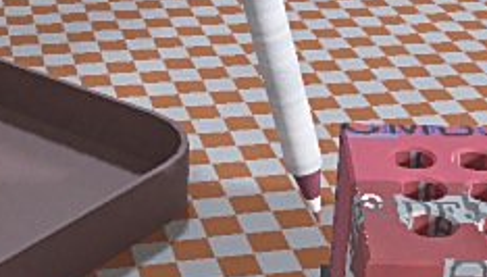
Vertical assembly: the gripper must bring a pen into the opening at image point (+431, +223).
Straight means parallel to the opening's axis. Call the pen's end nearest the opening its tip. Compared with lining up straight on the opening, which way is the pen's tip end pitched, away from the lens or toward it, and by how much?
Away from the lens, 8°
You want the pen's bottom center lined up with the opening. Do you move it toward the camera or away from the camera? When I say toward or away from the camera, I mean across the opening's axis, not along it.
away
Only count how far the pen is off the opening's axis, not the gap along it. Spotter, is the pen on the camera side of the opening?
Yes
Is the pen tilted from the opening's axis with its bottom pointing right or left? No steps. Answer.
right
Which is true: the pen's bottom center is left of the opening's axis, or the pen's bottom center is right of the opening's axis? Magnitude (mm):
left, 26.5 mm
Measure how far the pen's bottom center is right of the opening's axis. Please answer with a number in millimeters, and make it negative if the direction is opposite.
-26.5
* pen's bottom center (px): x=319, y=222
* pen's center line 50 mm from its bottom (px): x=271, y=38
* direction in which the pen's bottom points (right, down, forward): [0.21, 0.79, 0.58]
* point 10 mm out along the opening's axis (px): x=436, y=186
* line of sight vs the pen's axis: 53 degrees
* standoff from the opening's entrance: 0.3 mm
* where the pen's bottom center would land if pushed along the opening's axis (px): x=319, y=223
